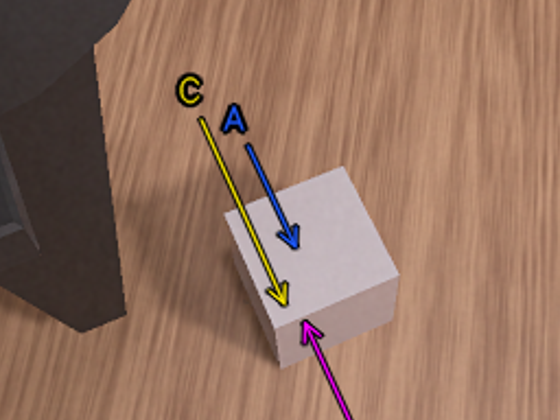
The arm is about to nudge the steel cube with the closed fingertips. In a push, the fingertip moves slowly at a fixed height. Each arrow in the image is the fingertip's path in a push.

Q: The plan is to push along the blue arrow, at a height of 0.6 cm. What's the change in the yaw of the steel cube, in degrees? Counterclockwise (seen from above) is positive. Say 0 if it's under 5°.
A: 0
